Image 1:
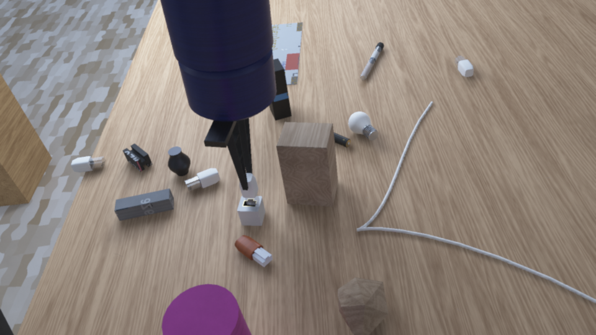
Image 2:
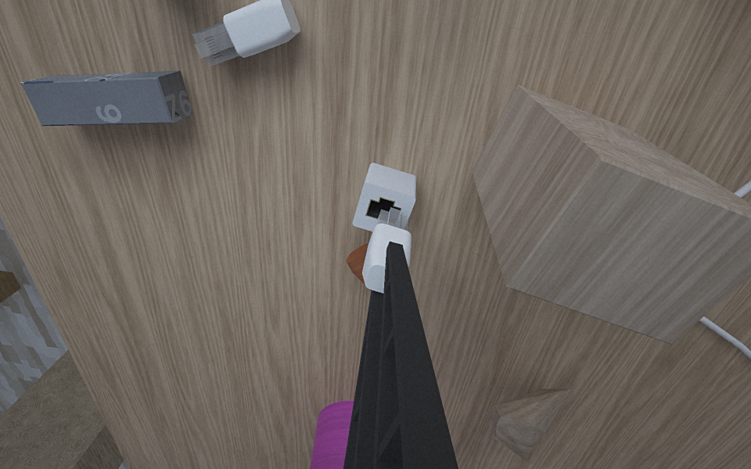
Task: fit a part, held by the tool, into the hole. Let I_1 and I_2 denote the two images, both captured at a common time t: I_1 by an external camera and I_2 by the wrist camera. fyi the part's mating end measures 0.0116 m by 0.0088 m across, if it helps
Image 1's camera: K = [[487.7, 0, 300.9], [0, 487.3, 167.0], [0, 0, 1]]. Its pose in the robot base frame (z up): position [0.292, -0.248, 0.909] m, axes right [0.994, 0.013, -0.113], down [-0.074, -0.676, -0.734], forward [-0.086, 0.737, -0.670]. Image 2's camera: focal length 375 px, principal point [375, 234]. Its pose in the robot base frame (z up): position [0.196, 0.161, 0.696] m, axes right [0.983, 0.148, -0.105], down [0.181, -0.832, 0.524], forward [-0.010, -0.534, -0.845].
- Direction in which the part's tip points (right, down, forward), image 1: [0.11, 0.69, 0.71]
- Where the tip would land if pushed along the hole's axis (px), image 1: [253, 204]
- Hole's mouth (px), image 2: [383, 212]
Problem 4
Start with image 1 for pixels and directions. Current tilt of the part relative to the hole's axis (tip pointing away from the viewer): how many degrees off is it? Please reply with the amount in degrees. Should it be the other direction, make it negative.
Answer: 3
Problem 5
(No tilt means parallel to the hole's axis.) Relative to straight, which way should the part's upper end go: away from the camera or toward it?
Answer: Its upper end should go away from the camera.
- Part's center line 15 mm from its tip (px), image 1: [250, 192]
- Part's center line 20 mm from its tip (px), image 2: [388, 249]
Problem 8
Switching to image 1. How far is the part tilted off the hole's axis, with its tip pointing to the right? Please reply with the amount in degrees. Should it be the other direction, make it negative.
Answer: 1
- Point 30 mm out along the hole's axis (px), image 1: [243, 182]
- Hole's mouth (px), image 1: [249, 203]
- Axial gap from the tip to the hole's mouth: 2 mm
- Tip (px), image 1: [253, 202]
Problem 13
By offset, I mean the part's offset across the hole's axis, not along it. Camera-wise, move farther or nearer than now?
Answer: Farther
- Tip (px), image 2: [392, 219]
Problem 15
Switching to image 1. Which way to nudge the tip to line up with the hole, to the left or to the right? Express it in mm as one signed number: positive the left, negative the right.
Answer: 4
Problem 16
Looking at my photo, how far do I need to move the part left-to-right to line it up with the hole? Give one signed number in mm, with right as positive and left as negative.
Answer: -4 mm
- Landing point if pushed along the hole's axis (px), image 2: [392, 216]
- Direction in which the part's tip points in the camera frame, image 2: [0.11, -0.57, 0.81]
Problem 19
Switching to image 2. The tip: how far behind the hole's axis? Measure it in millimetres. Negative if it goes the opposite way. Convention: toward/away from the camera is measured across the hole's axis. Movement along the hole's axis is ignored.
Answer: 2
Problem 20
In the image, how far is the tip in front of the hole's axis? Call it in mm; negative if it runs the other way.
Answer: -2
